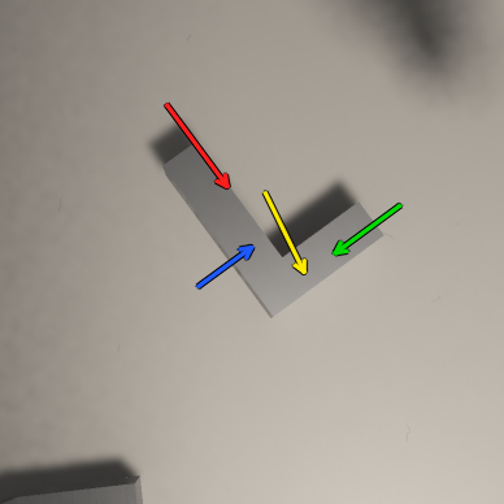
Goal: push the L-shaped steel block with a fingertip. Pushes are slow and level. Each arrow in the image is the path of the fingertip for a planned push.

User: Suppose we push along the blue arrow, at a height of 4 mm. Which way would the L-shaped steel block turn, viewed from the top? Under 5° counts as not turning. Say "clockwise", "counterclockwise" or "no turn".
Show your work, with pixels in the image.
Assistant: The push goes from (198, 286) to (251, 247).
In the image, it goes mostly right.
The center of mass is at (266, 237).
The push's line passes through the center of mass.
Pushing right, through the center of mass, slides it with almost no turn.
Answer: no turn
